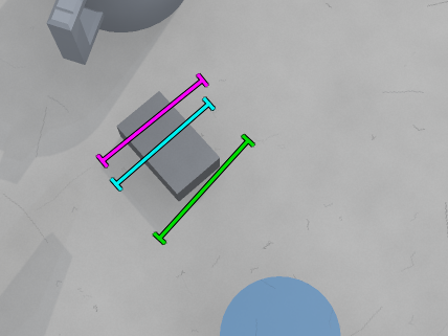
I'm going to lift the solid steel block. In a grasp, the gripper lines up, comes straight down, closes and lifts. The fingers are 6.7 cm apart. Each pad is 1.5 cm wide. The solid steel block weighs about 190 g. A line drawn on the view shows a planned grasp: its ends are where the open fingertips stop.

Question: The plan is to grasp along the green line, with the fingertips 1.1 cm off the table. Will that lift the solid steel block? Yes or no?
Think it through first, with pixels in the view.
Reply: Open fingertips: (159, 238) and (248, 140)
Way in: clear.
The fingers overlap it by 0.8 cm from their tips.
They meet a corner or a slope.
That's too steep for friction to hold.
Answer: No
